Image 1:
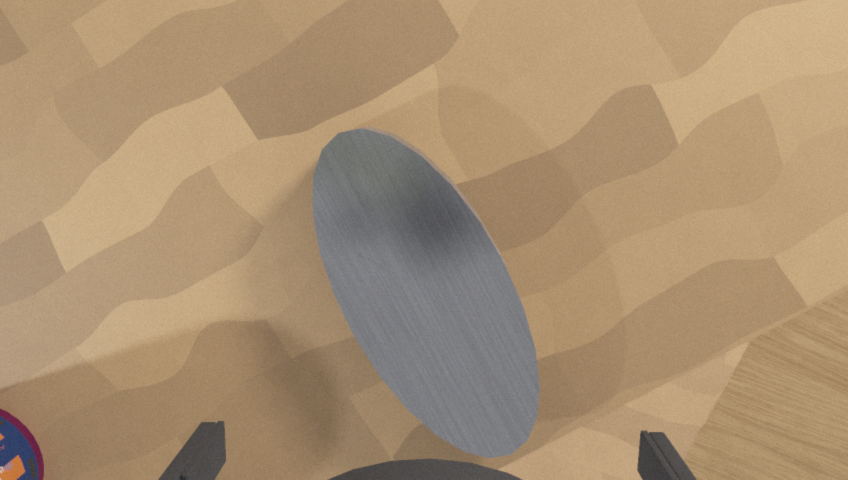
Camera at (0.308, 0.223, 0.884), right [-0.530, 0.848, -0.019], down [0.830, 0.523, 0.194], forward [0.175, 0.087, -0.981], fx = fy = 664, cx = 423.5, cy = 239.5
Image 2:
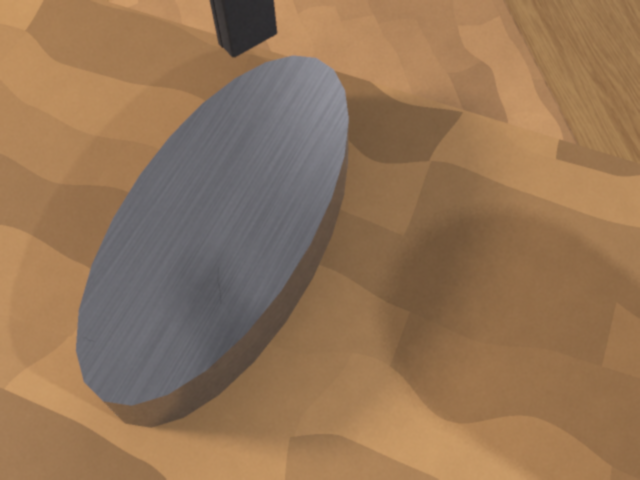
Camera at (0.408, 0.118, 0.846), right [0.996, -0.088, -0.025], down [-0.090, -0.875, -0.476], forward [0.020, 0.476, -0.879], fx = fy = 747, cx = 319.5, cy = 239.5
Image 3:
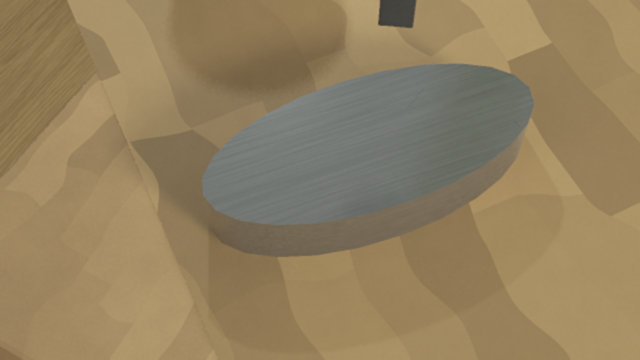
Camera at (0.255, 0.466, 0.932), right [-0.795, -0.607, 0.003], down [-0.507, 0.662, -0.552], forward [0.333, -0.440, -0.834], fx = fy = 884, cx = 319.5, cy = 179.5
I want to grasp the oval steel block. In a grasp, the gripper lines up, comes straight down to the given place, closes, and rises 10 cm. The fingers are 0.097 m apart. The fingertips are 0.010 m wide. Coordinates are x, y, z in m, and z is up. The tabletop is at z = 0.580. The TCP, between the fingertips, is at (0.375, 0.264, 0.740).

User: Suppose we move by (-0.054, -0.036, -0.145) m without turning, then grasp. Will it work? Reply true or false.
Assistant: false

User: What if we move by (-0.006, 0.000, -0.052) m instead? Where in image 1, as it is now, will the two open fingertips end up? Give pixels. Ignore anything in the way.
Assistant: (287, 343) and (600, 349)

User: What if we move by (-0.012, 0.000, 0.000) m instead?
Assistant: (251, 399) and (669, 408)

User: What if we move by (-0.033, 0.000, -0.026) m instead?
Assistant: (316, 295) and (683, 302)
